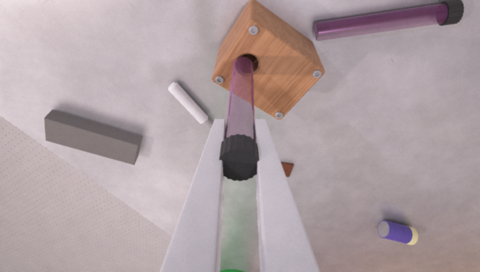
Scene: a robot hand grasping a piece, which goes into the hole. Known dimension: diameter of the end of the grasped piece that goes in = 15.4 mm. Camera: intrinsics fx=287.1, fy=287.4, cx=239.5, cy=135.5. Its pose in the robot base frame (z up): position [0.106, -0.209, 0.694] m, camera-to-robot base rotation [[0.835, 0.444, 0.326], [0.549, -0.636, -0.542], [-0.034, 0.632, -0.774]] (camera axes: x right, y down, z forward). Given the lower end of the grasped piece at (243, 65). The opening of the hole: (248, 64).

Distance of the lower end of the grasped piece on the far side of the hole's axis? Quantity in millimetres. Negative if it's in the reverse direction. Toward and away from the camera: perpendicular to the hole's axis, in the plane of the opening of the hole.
0
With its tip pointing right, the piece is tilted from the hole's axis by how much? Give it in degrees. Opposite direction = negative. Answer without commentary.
0
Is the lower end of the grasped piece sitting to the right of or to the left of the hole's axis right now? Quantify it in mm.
4 mm left
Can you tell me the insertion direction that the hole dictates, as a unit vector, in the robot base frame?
[0.00, 0.00, -1.00]
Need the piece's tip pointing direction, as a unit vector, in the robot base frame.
[0.02, -0.05, -1.00]
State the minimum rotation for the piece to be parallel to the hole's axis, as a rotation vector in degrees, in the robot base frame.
[3, 1, 0]
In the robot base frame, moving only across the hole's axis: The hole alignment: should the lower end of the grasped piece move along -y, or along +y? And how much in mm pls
2 mm +y
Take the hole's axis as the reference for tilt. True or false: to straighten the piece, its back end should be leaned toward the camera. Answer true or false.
false
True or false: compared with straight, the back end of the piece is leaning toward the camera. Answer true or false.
true
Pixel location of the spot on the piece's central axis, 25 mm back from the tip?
(242, 79)
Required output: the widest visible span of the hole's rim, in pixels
21
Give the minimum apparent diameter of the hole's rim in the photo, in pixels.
20
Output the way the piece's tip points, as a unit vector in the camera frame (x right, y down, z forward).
[0.03, -0.59, 0.81]
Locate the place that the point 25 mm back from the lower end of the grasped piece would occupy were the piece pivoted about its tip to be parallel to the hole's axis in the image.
(242, 81)
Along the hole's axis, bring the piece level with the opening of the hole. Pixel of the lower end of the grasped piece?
(243, 65)
